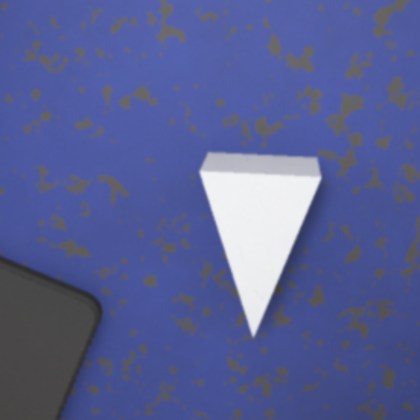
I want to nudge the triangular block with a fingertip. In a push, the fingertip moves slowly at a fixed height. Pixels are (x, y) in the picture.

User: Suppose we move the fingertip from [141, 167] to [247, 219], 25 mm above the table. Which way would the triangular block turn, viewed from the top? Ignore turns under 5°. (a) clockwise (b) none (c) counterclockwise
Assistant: a
